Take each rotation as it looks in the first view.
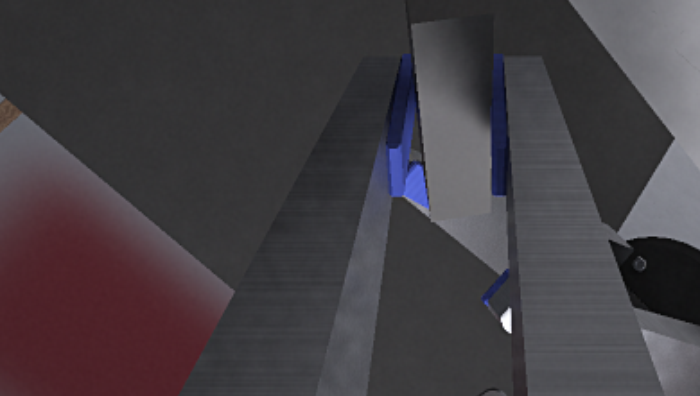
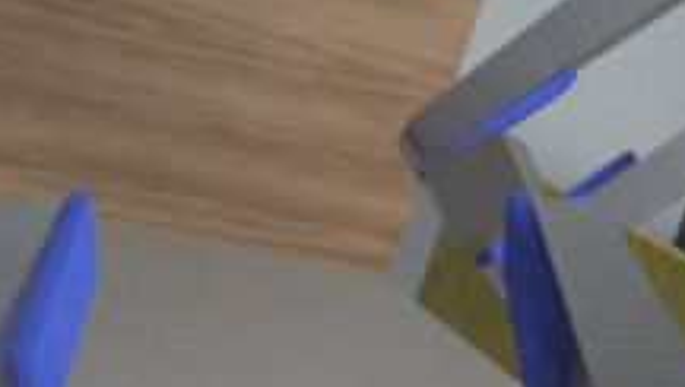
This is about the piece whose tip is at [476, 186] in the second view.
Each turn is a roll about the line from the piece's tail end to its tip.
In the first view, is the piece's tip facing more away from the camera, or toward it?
away
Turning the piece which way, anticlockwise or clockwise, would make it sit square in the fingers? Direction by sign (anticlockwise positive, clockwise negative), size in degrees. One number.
-10
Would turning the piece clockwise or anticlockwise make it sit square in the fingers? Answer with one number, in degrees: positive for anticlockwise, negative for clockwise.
-10
